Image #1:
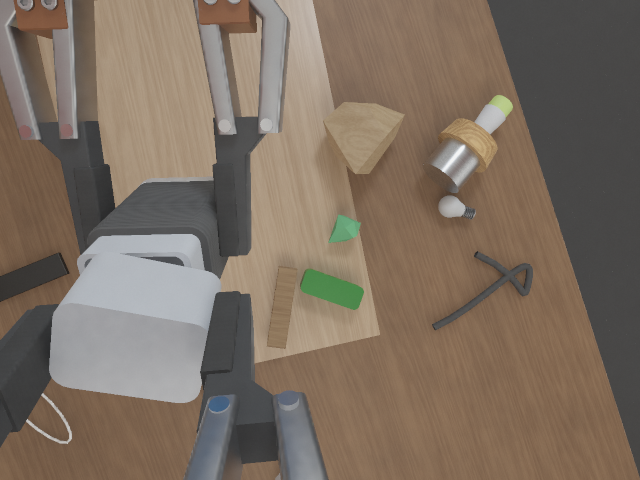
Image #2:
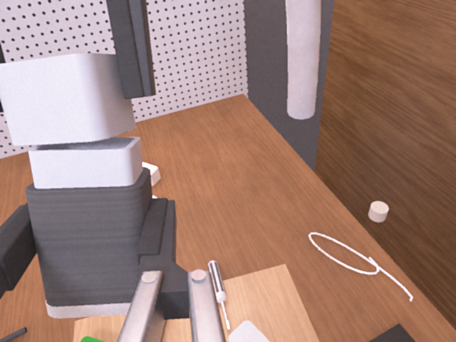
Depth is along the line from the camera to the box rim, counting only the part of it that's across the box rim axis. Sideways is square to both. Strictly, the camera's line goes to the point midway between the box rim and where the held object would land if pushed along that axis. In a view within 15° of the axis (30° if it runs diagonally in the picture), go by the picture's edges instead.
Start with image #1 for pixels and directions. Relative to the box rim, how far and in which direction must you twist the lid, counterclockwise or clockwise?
Twist it 17.9° counterclockwise.
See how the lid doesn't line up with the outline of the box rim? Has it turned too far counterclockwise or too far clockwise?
clockwise
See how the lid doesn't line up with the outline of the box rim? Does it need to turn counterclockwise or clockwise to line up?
counterclockwise
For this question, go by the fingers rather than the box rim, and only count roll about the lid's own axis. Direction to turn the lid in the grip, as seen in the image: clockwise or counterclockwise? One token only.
counterclockwise
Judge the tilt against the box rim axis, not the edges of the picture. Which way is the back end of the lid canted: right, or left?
It's canted right.
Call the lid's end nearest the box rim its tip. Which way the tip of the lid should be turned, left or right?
It should be turned to the right.
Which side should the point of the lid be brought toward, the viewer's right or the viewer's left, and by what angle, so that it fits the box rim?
The viewer's right, 4.9°
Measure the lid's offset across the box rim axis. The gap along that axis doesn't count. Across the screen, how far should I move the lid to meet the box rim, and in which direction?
6 mm to the left
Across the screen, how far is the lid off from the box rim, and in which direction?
6 mm to the right
